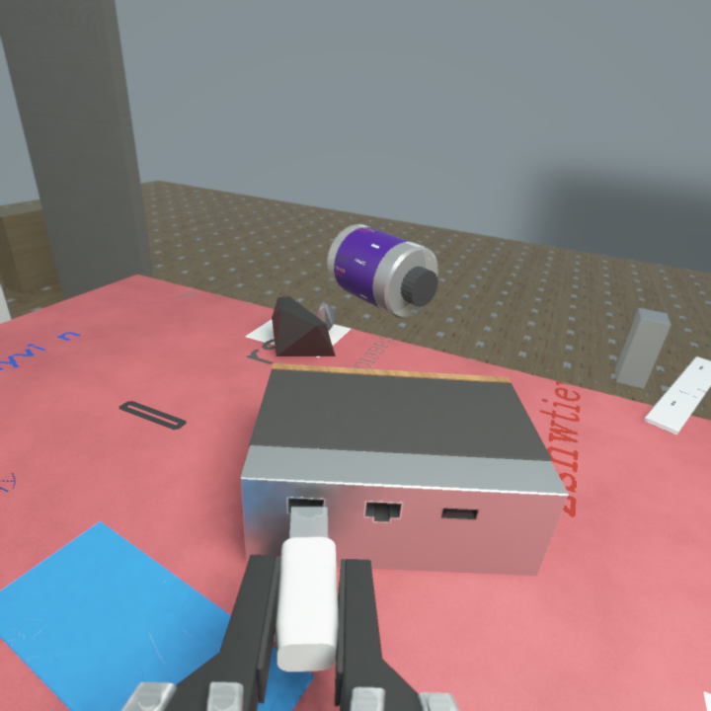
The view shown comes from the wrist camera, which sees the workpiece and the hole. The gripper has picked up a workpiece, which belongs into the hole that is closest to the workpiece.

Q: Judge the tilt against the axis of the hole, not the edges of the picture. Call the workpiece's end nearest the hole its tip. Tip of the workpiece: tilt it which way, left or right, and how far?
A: 4° to the right
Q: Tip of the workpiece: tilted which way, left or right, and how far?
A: 4° to the left
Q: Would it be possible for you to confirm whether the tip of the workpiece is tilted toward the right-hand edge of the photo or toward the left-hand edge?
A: It is tilted toward the left-hand edge.
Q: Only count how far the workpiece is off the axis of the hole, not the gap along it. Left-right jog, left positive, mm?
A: 1.4 mm
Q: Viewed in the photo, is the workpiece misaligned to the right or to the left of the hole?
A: Right
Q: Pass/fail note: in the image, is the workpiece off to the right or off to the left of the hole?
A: Off to the right
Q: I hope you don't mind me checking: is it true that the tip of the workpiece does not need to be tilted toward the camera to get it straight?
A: No
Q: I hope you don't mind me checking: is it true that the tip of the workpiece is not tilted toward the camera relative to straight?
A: Yes
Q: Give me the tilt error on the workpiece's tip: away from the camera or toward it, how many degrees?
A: Away from the camera, 3°
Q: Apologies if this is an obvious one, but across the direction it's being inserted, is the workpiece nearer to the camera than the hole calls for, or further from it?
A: nearer
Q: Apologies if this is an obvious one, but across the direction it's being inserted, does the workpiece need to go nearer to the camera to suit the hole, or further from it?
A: further
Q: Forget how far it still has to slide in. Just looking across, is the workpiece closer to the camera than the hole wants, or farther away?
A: closer
